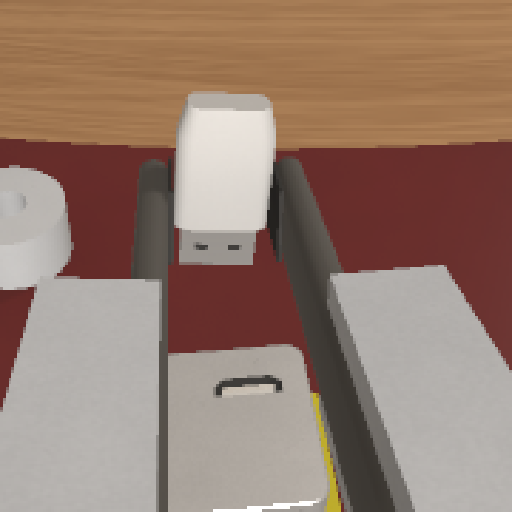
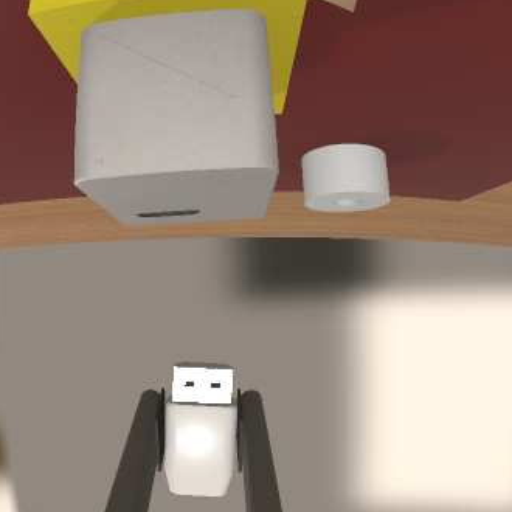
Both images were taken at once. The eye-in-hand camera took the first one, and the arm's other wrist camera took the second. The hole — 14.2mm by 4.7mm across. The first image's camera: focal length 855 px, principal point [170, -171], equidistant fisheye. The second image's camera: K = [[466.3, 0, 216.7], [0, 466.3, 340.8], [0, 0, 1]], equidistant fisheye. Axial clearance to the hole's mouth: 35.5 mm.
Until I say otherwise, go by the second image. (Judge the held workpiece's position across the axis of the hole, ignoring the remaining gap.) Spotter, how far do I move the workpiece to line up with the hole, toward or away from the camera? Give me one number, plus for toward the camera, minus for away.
+6.2 mm

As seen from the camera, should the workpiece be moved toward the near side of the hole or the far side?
near

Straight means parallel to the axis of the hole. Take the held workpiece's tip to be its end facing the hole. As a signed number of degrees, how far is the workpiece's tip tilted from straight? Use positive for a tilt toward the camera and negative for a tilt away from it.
+11°

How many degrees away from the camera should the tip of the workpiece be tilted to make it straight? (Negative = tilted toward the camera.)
11°
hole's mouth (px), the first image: [248, 386]
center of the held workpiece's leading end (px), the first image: [215, 258]
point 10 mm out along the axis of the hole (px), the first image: [248, 359]
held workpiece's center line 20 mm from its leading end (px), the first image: [223, 171]
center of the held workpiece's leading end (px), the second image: [203, 365]
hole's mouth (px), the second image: [168, 214]
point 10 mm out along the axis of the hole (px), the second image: [170, 256]
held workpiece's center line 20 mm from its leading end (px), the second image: [200, 440]
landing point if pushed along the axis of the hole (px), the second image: [197, 218]
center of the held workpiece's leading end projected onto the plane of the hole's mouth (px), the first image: [216, 364]
